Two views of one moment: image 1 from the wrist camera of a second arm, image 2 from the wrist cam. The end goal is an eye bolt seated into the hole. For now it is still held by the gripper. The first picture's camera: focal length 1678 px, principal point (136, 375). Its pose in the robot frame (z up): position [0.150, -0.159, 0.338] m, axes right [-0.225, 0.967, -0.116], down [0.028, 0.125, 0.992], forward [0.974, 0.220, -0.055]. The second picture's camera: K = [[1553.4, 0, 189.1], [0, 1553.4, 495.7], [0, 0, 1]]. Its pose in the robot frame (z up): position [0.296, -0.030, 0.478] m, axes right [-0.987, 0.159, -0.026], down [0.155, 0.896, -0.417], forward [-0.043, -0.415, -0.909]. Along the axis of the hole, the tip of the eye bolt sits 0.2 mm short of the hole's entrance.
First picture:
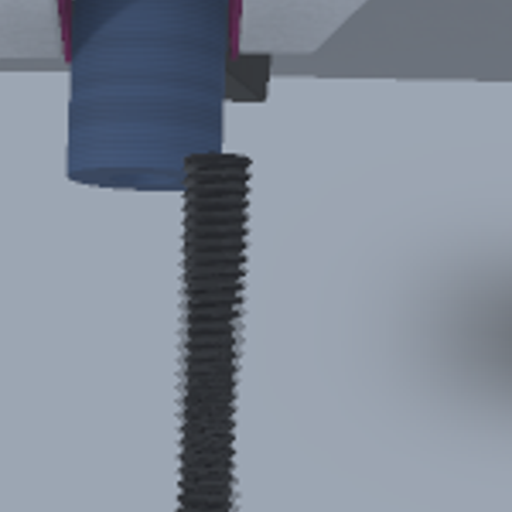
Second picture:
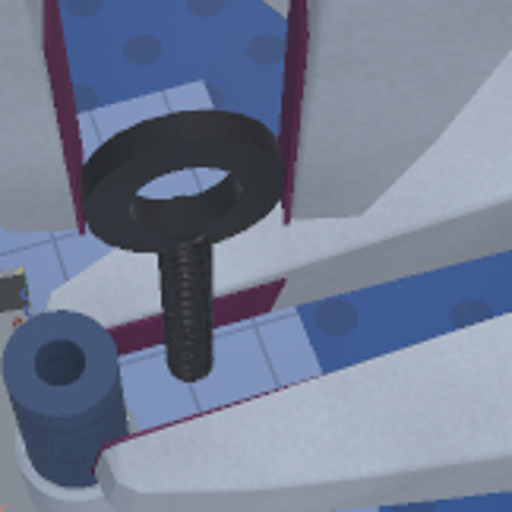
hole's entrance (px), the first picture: (143, 179)
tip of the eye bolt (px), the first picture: (217, 158)
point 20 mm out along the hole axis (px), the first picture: (135, 395)
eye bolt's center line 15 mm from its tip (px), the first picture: (211, 336)
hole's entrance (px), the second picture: (59, 362)
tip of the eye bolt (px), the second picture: (190, 361)
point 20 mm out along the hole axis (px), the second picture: (42, 286)
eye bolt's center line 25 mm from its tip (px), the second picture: (185, 263)
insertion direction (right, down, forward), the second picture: [0.02, 0.34, 0.94]
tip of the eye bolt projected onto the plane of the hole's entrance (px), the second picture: (190, 362)
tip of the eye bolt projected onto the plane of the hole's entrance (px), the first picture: (217, 156)
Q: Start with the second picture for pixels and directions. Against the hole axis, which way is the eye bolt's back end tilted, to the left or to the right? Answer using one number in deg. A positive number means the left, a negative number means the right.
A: 0
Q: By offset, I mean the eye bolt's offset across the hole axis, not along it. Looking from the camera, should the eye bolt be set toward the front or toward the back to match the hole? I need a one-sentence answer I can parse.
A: It should be set toward the back.
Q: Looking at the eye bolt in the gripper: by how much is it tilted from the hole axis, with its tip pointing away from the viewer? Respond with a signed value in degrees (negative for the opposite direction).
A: 0
